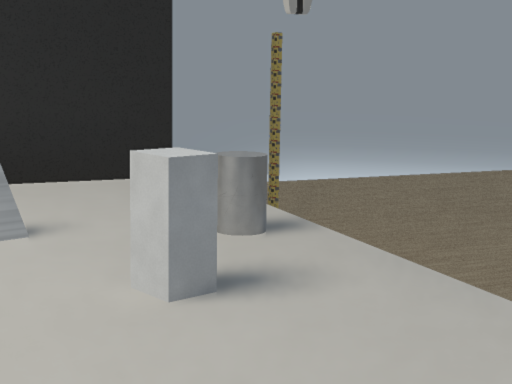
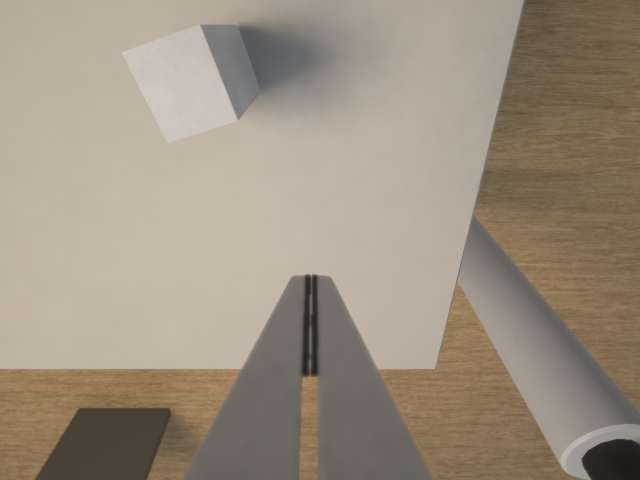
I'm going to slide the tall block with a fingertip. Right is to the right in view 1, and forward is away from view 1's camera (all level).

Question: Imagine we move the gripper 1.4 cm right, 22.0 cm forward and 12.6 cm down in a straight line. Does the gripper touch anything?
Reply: No
